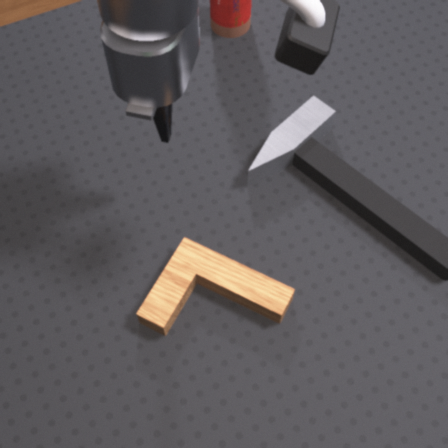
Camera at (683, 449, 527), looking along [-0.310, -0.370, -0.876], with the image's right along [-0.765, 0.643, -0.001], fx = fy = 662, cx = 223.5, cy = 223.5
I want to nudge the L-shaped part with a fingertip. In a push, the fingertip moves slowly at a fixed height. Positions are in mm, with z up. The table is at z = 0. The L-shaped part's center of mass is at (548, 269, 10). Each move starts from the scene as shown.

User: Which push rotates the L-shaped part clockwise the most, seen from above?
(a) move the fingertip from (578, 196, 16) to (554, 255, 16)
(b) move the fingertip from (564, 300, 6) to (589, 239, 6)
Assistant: (b)
